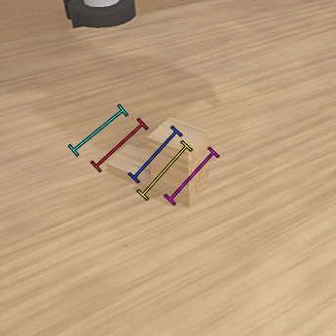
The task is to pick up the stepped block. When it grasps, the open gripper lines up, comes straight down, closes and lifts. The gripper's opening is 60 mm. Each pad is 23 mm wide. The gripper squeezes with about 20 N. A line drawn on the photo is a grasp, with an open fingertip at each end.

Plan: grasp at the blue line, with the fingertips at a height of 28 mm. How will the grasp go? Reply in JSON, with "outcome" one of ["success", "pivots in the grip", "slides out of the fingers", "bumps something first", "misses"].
{"outcome": "success"}
